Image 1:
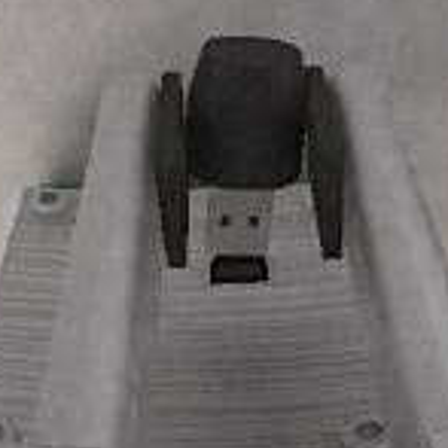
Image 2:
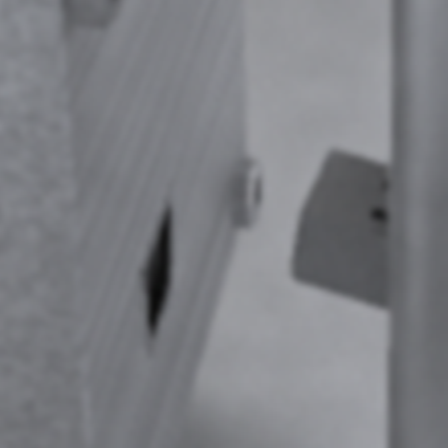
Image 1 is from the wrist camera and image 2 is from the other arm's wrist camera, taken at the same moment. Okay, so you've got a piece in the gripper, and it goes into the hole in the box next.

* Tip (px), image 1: (235, 241)
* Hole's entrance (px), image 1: (238, 266)
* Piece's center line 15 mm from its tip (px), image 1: (243, 148)
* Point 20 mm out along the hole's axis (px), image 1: (230, 166)
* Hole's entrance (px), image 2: (158, 275)
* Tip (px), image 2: (308, 217)
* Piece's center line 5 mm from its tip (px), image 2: (372, 237)
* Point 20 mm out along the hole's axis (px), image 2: (420, 302)
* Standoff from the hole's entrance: 11.6 mm
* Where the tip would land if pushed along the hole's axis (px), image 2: (155, 202)
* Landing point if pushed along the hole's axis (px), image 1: (240, 297)

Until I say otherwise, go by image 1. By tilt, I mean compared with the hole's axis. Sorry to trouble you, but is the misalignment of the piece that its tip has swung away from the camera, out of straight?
No

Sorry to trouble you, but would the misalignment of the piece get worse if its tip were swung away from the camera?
No

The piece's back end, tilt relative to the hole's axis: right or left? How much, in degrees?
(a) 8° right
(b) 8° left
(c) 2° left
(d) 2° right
a

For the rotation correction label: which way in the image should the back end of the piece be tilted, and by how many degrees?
Left, 8°

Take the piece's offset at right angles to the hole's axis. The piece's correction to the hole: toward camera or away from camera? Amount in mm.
Away from camera, 6.8 mm.

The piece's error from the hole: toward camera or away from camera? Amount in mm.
Toward camera, 6.8 mm.

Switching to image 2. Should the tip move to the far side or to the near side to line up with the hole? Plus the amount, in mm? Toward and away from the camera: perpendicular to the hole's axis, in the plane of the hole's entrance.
4.3 mm to the far side

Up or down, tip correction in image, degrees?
Down 12°
